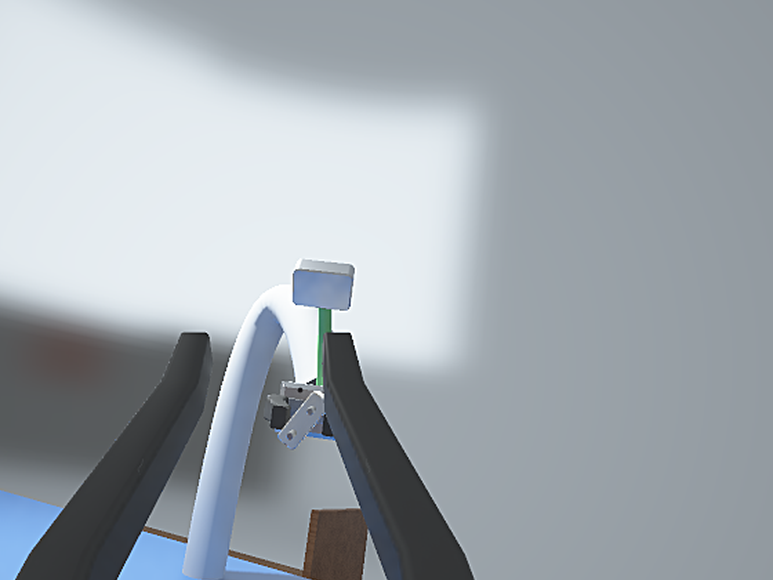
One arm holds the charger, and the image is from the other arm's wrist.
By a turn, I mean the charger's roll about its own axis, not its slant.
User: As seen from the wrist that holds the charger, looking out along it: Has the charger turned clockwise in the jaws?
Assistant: no
